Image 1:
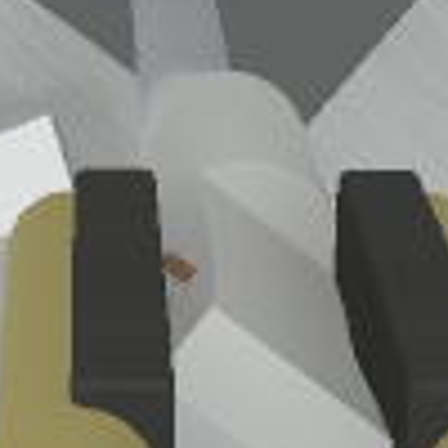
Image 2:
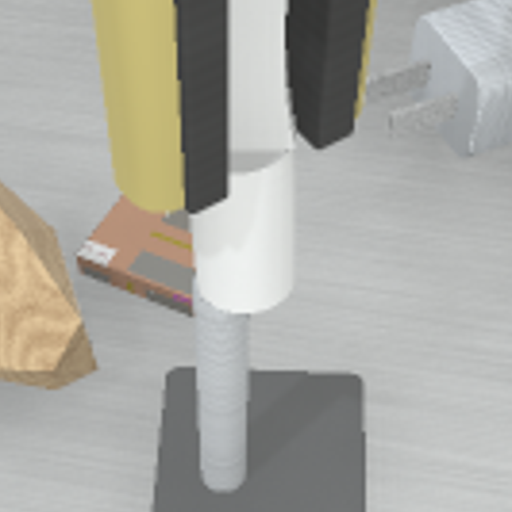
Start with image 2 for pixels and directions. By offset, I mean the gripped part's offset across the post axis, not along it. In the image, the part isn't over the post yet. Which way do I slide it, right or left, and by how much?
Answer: Left, 4 mm

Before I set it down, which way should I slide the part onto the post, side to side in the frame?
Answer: Left

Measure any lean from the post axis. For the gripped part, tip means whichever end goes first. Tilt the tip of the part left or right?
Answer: Left

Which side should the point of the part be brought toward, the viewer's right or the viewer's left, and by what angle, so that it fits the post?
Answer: The viewer's left, 3°

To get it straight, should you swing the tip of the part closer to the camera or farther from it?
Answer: farther
